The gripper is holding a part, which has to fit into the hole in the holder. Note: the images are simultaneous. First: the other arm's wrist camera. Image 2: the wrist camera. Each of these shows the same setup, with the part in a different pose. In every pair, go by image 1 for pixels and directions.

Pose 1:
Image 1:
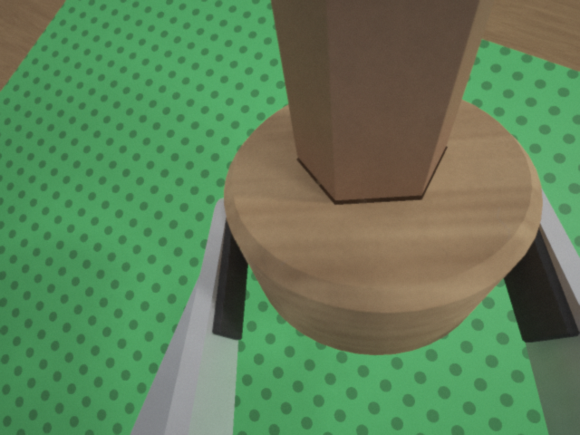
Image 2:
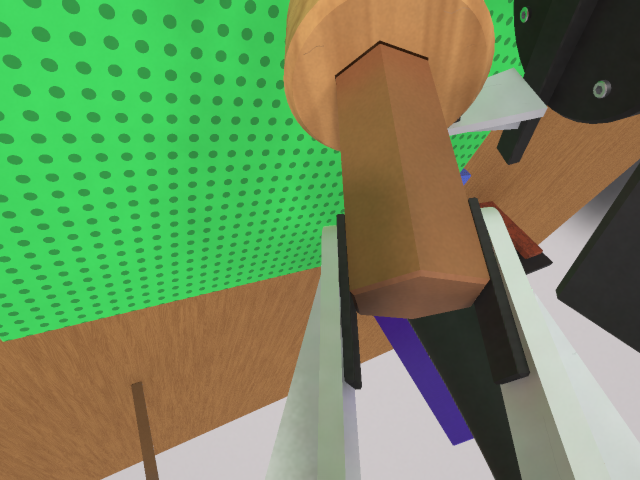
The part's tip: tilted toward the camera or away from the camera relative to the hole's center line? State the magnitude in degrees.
0°
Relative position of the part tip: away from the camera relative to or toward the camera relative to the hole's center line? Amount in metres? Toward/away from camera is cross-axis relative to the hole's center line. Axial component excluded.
0.0000 m
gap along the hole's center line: 0.0001 m

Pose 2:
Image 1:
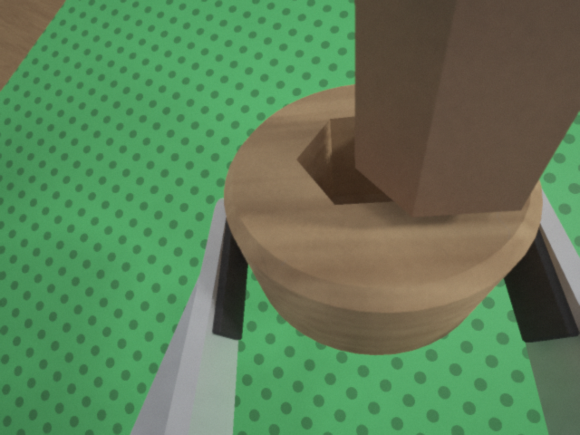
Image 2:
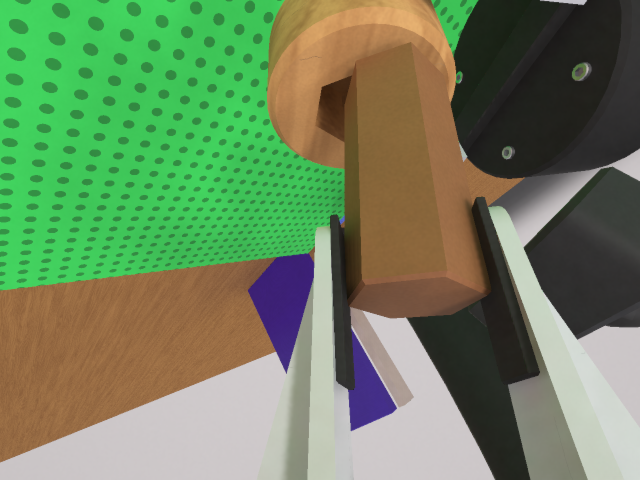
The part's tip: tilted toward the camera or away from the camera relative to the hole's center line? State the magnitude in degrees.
toward, 4°
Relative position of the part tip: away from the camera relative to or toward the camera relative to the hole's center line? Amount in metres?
toward, 0.0036 m
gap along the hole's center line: 0.0026 m

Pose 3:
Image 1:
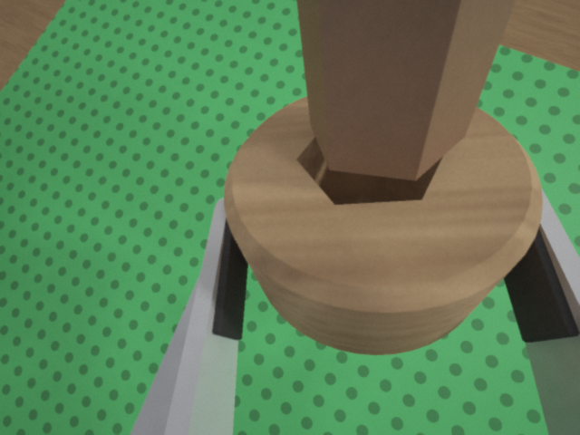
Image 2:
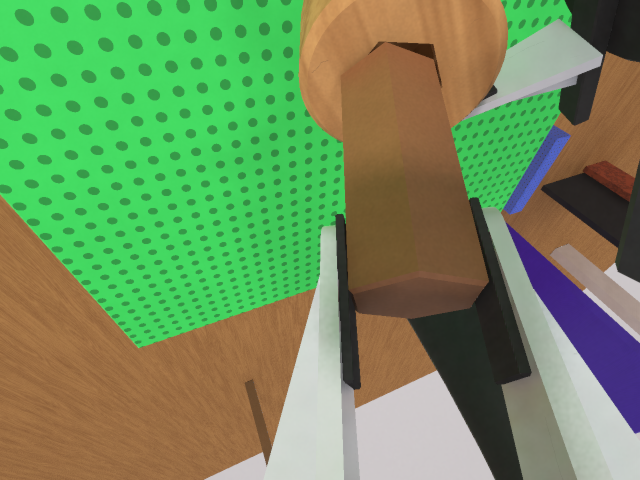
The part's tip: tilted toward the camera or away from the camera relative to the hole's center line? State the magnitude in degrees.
toward, 1°
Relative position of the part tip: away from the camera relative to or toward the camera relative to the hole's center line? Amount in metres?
away, 0.0023 m
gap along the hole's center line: 0.0028 m

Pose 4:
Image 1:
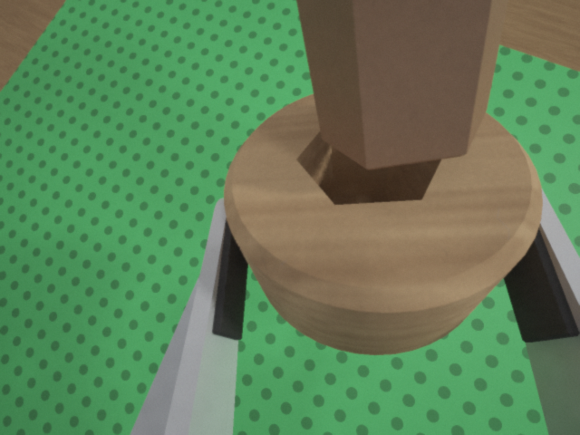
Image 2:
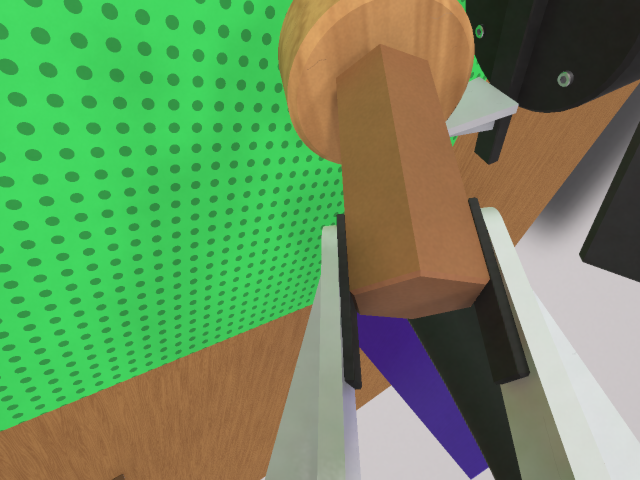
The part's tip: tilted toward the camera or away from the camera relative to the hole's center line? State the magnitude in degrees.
toward, 9°
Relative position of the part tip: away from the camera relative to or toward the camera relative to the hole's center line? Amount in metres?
away, 0.0014 m
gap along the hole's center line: 0.0046 m

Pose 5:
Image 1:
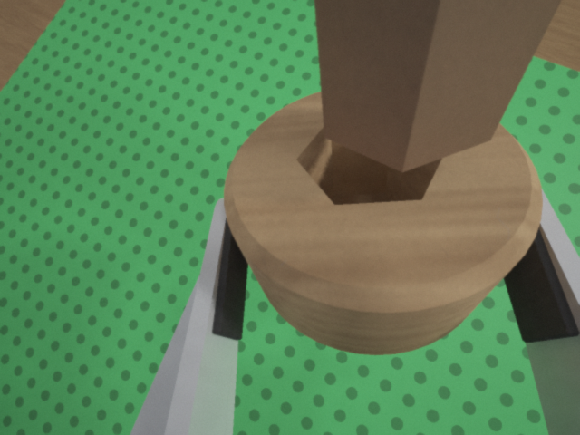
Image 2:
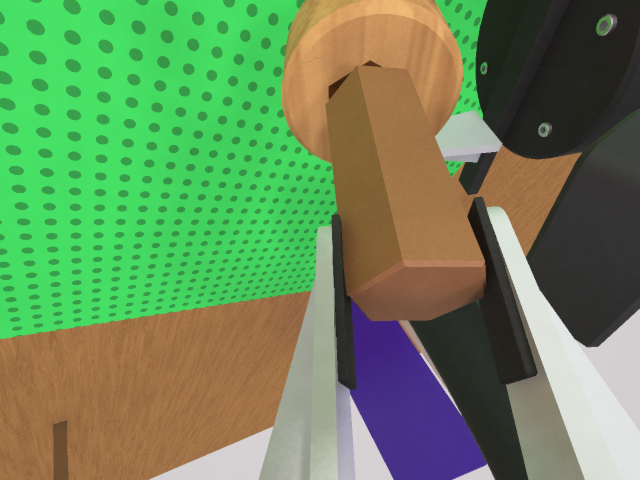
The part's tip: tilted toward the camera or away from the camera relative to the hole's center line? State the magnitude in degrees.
away, 2°
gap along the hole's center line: 0.0081 m

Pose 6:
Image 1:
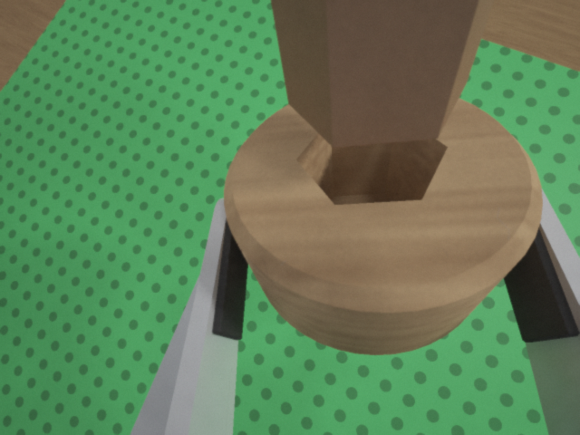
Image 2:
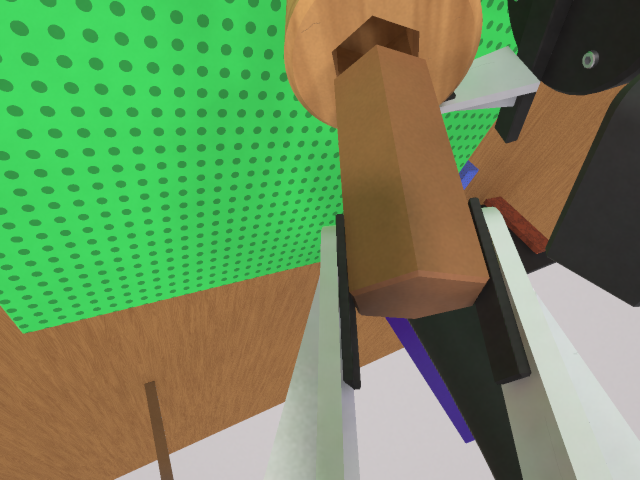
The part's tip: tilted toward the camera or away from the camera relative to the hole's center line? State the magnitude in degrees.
0°
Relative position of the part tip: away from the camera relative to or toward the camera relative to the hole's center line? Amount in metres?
away, 0.0002 m
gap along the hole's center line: 0.0112 m
